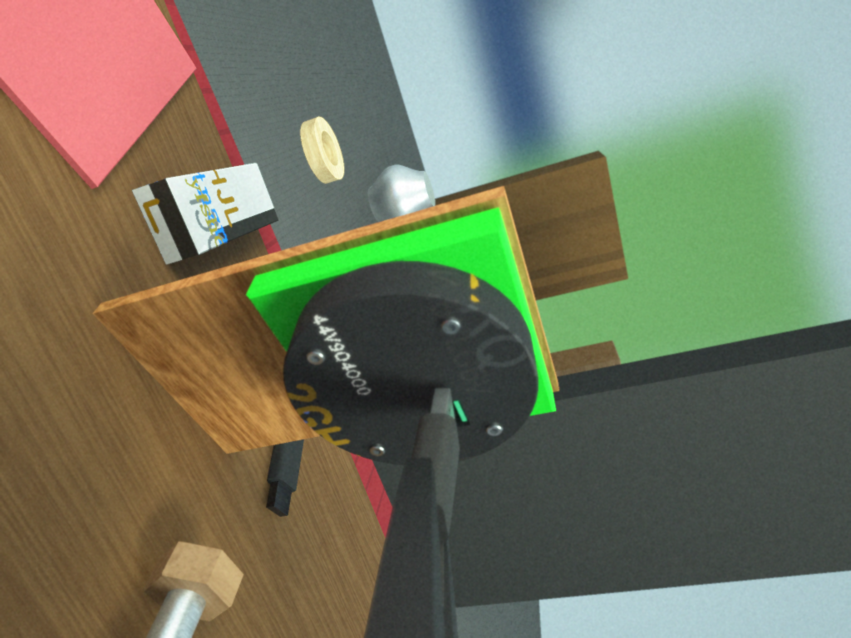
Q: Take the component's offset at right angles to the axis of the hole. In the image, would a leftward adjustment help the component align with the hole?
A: No
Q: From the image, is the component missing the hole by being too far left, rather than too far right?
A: Yes
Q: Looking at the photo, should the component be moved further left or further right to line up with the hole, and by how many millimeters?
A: Further right, 3.8 mm
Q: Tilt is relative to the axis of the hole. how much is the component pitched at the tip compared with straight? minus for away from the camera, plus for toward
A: -6°
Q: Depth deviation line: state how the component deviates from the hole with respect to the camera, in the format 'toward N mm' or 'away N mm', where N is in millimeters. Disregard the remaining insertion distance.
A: toward 7.4 mm
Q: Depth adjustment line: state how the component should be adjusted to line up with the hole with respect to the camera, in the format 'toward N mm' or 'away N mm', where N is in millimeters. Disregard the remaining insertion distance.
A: away 7.4 mm
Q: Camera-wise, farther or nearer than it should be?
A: Nearer
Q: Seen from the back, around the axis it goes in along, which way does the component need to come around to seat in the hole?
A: Counterclockwise
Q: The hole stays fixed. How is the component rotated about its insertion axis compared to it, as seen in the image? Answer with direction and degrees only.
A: clockwise 11 degrees
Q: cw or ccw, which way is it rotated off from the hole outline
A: cw
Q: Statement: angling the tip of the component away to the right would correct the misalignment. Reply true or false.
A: false
